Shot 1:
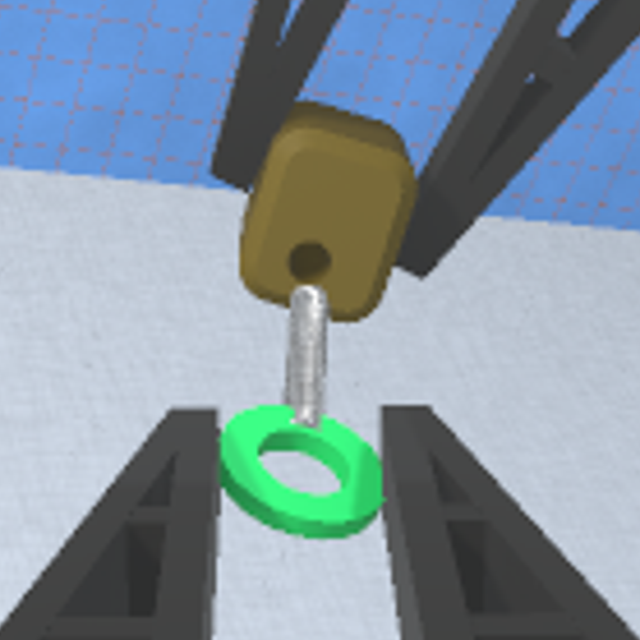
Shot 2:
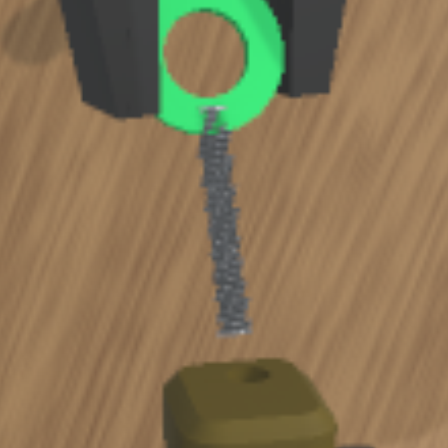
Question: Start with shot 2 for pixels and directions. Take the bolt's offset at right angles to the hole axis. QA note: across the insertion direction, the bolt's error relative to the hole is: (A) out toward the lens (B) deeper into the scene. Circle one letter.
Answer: B
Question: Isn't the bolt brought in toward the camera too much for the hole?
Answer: No
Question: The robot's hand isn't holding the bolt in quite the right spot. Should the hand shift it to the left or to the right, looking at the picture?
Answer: It should shift it to the right.
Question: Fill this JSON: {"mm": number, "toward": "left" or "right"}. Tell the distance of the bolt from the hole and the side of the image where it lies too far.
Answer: {"mm": 1.4, "toward": "left"}
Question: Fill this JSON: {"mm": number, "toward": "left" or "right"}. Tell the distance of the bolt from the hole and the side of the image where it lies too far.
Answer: {"mm": 1.4, "toward": "left"}
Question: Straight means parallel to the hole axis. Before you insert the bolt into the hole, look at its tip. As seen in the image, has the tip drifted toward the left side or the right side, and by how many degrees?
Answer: The right side, 5.9 degrees
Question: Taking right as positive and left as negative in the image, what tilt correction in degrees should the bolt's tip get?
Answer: -5.9°
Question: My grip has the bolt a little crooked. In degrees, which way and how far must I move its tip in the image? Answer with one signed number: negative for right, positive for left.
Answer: 5.9°
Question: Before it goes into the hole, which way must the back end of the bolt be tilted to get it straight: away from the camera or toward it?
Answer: The back end must be tilted 16.7° toward the camera.
